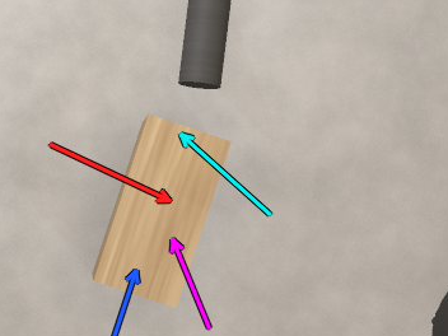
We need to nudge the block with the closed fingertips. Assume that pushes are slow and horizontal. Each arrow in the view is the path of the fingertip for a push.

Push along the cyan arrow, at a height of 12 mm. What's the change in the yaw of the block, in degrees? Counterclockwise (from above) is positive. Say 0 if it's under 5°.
33
